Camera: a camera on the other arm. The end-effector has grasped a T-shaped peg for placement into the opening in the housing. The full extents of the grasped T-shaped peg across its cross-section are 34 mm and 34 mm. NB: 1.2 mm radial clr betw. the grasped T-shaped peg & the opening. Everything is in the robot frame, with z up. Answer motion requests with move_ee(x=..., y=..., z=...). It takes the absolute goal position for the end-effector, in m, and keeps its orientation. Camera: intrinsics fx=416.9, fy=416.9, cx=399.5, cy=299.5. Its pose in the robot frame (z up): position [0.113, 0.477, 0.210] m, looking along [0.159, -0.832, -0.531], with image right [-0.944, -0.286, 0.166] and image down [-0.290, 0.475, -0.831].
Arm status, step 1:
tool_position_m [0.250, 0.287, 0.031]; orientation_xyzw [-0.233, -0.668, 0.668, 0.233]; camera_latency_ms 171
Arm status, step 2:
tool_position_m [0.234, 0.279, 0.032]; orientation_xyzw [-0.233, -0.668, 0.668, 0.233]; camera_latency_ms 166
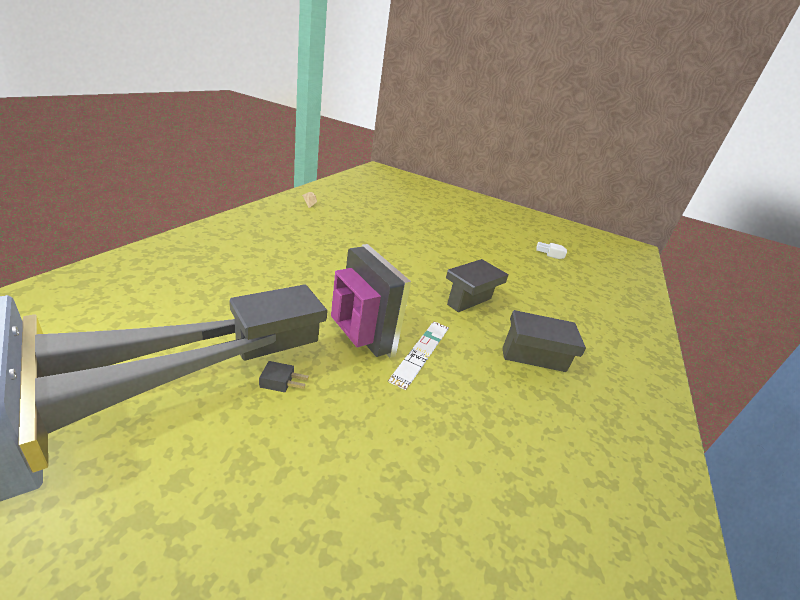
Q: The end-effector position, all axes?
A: [0.234, 0.279, 0.032]
